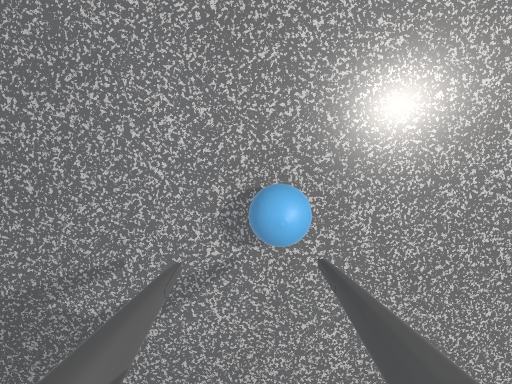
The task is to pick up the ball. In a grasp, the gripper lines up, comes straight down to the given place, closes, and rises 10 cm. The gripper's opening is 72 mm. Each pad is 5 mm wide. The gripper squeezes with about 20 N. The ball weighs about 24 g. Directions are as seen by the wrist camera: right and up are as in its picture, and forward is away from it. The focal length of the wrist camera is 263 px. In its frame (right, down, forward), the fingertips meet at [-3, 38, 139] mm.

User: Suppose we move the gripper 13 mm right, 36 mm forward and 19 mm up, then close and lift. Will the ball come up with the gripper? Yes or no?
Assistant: Yes

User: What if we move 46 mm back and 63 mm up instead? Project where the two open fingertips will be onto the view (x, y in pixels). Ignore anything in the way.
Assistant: [145, 124] and [347, 121]

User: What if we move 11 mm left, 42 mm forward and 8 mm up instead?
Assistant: [182, 237] and [287, 235]

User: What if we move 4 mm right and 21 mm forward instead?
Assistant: [197, 256] and [315, 253]

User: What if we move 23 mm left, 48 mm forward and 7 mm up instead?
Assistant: [168, 237] and [269, 234]
